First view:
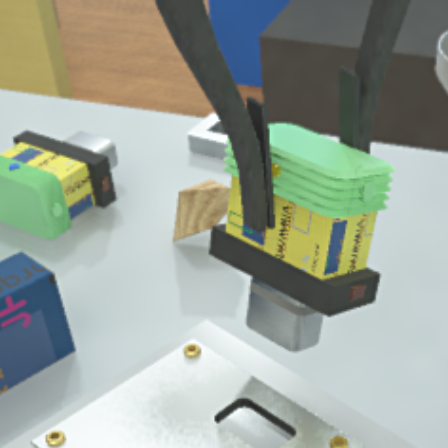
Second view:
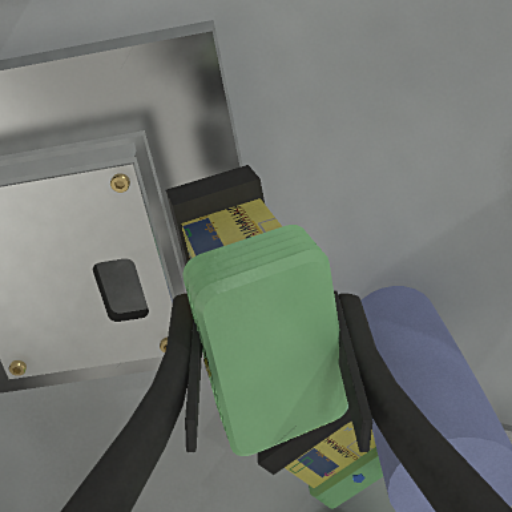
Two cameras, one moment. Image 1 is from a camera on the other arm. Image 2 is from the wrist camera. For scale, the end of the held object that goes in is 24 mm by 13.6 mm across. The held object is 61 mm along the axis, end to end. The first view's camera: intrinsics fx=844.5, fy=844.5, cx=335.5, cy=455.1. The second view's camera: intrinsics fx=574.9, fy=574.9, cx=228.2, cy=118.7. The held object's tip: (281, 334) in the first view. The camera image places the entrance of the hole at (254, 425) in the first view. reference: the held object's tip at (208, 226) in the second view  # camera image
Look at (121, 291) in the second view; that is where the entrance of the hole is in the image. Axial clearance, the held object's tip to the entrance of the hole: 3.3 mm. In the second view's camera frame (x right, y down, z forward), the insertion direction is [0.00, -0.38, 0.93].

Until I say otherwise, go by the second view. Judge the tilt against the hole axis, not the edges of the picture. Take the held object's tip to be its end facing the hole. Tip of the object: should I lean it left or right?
Right.
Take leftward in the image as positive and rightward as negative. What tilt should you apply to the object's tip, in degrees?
-15°
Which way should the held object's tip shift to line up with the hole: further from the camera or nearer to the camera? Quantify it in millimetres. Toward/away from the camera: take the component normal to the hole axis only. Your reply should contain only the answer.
further, 31.7 mm
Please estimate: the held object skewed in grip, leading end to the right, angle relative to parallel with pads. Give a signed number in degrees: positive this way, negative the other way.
-16
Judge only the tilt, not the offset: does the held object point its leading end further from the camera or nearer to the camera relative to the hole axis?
further
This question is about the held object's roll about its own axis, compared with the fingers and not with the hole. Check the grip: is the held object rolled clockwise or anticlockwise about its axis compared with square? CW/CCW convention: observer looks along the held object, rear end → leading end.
anticlockwise
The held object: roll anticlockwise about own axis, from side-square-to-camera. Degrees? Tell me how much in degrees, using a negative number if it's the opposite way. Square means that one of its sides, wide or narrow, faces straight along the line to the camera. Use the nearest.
-13
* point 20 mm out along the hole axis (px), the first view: (250, 375)
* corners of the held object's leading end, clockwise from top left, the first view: (243, 325), (270, 317), (319, 344), (293, 353)
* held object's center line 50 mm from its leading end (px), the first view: (305, 184)
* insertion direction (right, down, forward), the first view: [-0.01, 0.68, 0.73]
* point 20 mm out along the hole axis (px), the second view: (109, 335)
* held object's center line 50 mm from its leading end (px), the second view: (262, 328)
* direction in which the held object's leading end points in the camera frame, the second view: [-0.28, -0.29, 0.91]
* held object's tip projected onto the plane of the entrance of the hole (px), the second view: (208, 220)
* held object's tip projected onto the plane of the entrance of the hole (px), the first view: (281, 342)
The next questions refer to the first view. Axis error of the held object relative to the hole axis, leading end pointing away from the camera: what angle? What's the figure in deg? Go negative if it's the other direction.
-13
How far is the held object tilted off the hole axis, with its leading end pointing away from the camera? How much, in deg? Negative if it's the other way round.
-13
